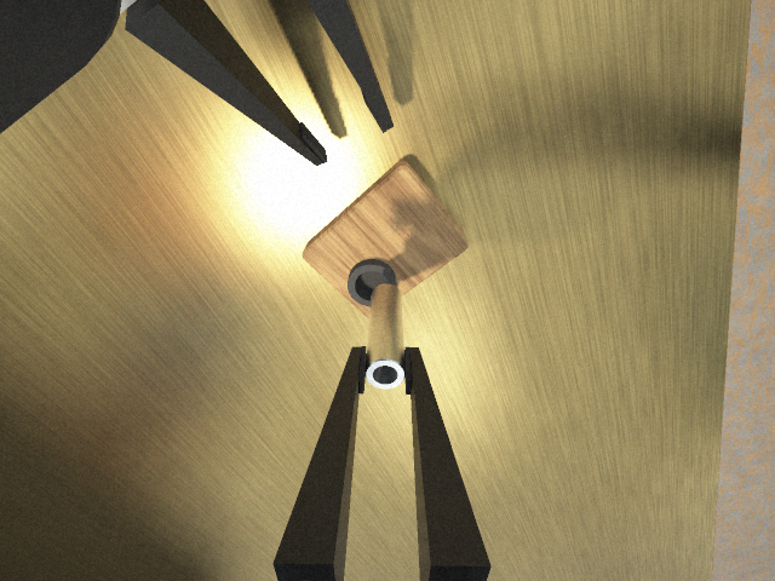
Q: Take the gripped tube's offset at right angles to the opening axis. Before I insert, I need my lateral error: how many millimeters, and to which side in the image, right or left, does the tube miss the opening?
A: 9.7 mm, right

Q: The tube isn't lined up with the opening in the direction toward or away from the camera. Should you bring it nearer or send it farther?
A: Farther

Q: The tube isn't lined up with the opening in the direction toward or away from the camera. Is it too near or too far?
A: Too near
